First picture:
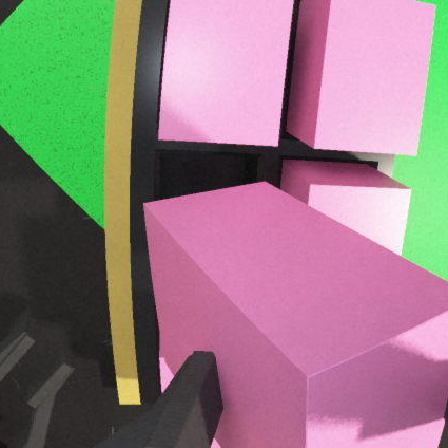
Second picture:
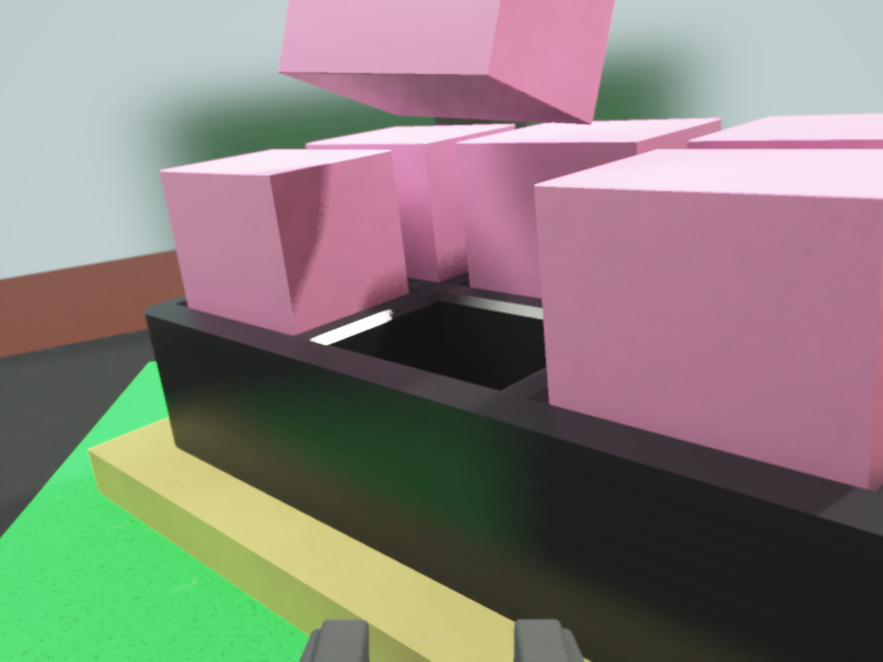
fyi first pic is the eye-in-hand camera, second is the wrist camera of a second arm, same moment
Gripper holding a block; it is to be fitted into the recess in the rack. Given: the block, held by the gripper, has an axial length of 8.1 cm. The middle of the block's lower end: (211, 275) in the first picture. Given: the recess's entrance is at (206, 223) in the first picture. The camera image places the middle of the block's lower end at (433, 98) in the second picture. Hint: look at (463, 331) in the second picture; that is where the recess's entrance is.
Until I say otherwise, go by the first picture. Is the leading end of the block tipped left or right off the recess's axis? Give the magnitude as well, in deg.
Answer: left, 19°
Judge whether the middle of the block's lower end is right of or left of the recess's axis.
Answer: left
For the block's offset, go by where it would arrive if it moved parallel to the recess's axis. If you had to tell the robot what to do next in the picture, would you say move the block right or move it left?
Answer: I'd say move it right.
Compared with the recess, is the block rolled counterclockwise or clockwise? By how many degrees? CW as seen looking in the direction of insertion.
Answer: counterclockwise, 6°
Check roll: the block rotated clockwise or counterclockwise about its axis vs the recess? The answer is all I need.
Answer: counterclockwise
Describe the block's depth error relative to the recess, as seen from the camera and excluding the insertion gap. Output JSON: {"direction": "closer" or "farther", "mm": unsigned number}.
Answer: {"direction": "closer", "mm": 0.8}
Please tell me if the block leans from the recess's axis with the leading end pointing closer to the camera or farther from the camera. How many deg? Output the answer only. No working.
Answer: closer, 6°
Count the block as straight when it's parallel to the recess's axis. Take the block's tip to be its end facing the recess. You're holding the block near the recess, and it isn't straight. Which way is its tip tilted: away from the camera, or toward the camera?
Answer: toward
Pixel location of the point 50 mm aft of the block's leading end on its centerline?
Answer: (298, 362)
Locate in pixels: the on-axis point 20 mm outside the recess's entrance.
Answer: (209, 240)
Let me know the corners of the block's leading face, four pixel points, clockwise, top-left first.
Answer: (143, 203), (264, 181), (266, 328), (164, 361)
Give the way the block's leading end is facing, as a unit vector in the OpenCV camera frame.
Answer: [-0.60, -0.29, 0.74]
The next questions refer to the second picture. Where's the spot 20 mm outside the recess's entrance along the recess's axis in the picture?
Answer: (455, 249)
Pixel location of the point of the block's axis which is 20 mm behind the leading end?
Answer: (449, 3)
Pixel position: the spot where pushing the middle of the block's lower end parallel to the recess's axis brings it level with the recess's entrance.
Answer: (458, 333)
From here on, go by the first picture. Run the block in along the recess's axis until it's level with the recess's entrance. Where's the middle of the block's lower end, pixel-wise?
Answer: (203, 222)
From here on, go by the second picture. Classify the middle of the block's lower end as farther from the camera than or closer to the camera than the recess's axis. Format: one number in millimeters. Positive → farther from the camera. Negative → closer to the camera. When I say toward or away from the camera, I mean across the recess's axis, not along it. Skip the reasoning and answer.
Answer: -0.5
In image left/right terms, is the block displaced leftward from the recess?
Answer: Yes
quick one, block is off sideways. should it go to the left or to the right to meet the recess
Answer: to the right
